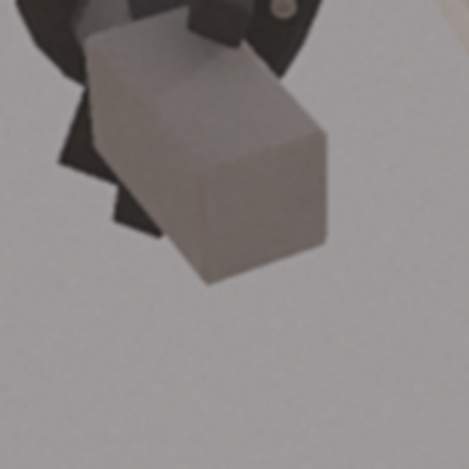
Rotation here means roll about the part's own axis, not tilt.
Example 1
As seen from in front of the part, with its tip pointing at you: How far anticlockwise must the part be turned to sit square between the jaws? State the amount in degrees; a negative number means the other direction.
-26

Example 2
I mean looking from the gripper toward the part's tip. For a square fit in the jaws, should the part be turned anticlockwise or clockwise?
anticlockwise

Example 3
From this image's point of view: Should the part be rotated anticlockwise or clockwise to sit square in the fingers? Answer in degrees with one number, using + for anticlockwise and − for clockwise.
-26

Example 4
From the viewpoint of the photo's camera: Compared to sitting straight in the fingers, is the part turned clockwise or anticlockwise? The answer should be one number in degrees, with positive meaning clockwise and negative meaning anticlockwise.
-26

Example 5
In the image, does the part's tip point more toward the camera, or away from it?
toward
